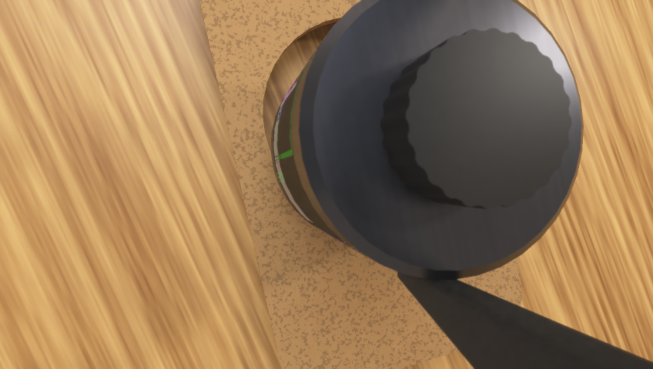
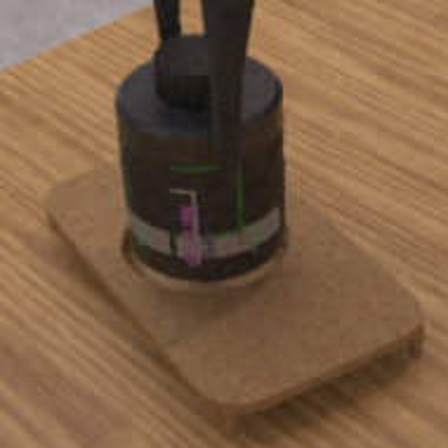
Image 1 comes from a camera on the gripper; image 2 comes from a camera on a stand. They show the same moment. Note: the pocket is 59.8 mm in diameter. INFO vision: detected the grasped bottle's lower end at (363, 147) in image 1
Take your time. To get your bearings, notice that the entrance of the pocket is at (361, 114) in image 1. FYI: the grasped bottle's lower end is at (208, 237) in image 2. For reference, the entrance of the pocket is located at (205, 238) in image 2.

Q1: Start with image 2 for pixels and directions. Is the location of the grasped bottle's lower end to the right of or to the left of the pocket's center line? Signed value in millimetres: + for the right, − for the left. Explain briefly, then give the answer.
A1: Leading end at (208, 237), pocket at (205, 238)
Gap along the axis ≈ 8.7 mm
Pushed straight in, it lands at (209, 256)
Its miss has a component of 3.1 px to the right
Scale that way ≈ 2.85 px/mm
Offset = 3.1 / 2.85 = 1.1 mm
Answer: 1.1

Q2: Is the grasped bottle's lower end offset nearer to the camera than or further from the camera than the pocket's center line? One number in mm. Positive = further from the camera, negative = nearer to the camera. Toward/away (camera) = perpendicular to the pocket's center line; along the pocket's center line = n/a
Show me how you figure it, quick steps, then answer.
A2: Image 2: leading end at (208, 237), pocket at (205, 238)
Image 1: leading end at (363, 147), pocket at (361, 114)
Let g be the gap along the axis, d the offset away from image 2's camera, and s the offset to the right in image 2
s ≈ 1.1 mm
In image 2 it looks 0.4 mm out along the axis: 0.8 g + 0.6 d = 0.4
In image 1 it looks 8.8 mm across the axis (down is positive): -0.75 d + 0.66 s = 8.8
Solving: g = 8.6 mm, d = -10.8 mm
Answer: -10.8

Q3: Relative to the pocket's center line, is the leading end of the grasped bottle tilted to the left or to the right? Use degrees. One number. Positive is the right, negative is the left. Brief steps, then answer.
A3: Leading end at (208, 237)
50 mm back along its center line: (199, 111)
If it were straight, that would be at (199, 111)
The difference has a component of 0.0 px to the right
At about 3.14 px/mm, that's 0.0 / 3.14 = 0.0 mm
Its back end leans asin(0.0 / 50) = 0° that way
Answer: 0

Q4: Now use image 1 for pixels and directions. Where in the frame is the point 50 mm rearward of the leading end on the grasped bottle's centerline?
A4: (434, 131)

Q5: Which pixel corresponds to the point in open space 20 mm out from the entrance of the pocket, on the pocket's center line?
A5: (380, 105)

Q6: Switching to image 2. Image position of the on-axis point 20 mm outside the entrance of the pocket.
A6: (201, 192)

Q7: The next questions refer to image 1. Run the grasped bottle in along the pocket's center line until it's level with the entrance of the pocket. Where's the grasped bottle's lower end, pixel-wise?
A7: (355, 149)

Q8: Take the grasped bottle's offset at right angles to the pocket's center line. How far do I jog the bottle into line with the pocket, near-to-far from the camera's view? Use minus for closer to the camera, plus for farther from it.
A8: +5.3 mm

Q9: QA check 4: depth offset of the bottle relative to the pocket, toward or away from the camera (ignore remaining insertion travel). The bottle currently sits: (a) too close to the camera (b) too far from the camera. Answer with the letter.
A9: a
